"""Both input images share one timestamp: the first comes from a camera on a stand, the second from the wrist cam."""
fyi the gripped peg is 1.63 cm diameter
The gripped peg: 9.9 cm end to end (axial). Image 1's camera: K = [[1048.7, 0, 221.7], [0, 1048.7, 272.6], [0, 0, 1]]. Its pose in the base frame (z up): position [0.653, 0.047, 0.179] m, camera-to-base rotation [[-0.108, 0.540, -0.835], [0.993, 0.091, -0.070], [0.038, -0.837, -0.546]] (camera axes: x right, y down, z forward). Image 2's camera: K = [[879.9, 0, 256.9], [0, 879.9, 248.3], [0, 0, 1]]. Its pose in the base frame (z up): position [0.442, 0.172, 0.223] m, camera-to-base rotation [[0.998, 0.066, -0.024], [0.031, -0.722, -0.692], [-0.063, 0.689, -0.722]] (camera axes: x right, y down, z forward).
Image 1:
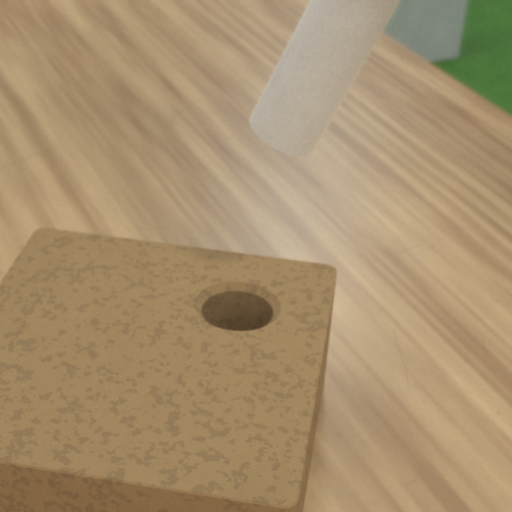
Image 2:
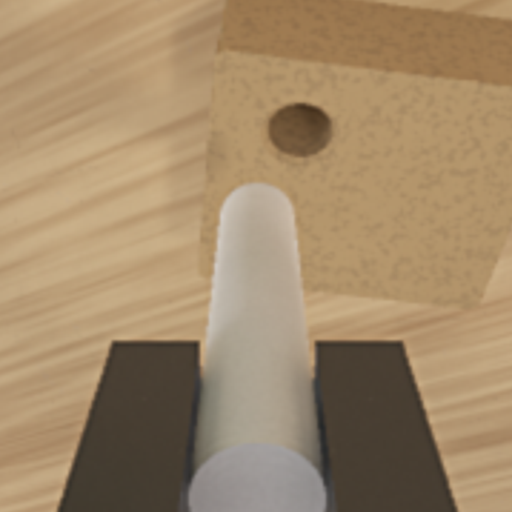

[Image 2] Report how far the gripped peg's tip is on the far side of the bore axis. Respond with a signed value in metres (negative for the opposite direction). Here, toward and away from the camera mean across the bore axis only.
-0.0073

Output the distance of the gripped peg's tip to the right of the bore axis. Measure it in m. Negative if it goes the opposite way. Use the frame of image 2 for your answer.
-0.0089

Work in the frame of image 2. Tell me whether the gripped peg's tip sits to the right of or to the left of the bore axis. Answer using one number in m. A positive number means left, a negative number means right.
+0.0089

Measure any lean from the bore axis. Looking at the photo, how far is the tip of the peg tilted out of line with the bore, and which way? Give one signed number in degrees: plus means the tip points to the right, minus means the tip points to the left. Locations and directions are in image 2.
-3°

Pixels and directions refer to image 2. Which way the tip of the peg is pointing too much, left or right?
It points too much to the left.

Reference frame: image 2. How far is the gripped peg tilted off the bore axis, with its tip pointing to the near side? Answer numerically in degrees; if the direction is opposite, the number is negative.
-22

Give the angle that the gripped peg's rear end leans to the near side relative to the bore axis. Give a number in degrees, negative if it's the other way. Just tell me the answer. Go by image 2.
+22
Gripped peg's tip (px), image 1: (282, 133)
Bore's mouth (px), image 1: (237, 305)
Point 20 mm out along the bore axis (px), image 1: (241, 234)
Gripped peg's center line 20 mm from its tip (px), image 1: (322, 59)
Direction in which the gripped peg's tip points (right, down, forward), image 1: [-0.40, 0.72, 0.57]
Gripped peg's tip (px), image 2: (257, 218)
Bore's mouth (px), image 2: (300, 134)
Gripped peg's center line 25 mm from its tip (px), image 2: (257, 261)
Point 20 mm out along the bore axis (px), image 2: (297, 183)
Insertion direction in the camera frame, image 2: [0.06, -0.69, 0.72]
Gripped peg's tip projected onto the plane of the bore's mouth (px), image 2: (267, 109)
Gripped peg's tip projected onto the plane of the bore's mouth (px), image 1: (270, 287)

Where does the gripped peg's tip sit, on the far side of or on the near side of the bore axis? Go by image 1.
Far side

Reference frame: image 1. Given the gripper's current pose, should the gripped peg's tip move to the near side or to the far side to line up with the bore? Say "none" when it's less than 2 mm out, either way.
Near side
